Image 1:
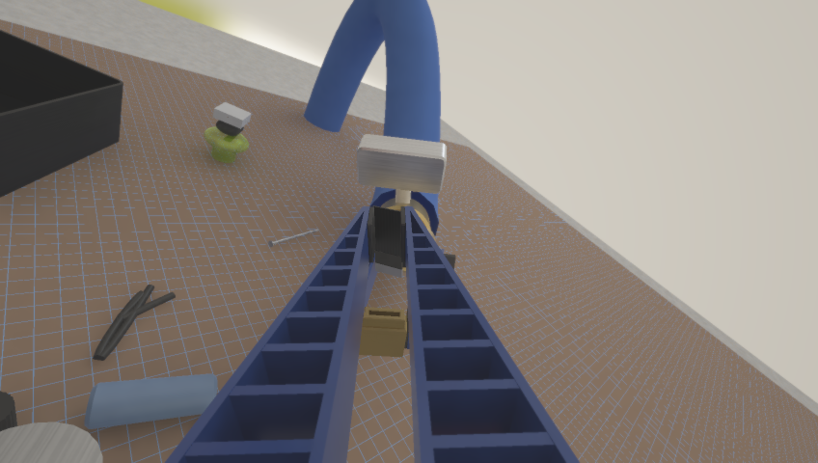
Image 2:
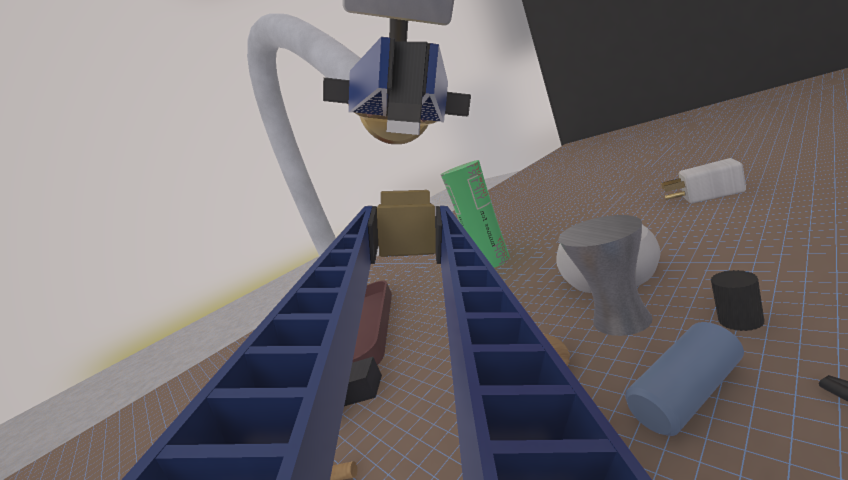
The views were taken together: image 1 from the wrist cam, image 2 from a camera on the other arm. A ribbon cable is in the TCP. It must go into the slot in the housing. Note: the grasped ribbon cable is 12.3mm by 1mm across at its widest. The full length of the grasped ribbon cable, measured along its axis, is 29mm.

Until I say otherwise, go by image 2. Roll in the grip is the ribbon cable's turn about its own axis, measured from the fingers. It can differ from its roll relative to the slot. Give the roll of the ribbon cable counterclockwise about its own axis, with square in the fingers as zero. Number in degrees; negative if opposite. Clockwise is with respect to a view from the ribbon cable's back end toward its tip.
-27.2
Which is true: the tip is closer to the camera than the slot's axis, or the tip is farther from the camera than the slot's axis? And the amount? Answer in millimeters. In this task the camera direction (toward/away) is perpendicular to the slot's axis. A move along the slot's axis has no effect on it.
2.9 mm closer
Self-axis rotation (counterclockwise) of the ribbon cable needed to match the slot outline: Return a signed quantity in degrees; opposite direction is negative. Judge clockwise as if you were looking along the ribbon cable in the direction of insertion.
+27.2
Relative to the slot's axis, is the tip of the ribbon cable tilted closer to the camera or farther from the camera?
Farther
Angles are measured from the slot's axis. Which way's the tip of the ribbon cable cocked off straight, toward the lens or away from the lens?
Away
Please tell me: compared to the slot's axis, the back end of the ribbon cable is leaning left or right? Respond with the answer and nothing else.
Right
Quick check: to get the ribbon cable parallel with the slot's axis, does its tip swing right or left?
Right
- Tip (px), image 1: (389,273)
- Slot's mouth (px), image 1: (384,313)
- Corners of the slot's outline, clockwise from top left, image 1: (369,310), (400,312), (400,316), (368,314)
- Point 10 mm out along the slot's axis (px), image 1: (386,296)
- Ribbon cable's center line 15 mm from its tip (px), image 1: (388,242)
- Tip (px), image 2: (402,133)
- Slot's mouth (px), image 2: (404,190)
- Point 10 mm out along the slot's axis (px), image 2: (403,163)
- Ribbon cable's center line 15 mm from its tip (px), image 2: (406,88)
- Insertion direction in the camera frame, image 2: [0.03, 0.98, 0.18]
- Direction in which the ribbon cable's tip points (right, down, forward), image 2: [-0.10, 0.96, 0.27]
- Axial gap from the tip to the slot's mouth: 20.4 mm
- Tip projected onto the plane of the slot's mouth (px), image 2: (404,191)
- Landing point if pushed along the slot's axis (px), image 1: (385,308)
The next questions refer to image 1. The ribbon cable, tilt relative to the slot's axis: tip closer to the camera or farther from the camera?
Closer
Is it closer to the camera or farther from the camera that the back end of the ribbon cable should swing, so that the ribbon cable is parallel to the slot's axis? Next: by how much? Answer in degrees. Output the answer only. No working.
5.7 degrees closer
